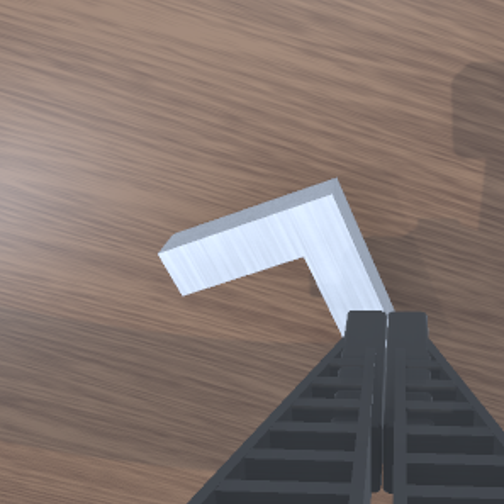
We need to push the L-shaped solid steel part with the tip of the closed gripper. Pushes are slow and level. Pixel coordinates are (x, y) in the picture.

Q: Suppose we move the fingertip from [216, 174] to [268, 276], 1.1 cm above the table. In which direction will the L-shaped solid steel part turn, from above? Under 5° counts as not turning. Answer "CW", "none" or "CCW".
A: CCW

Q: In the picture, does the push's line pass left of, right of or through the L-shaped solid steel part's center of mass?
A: Left of it

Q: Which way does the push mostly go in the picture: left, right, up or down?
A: down
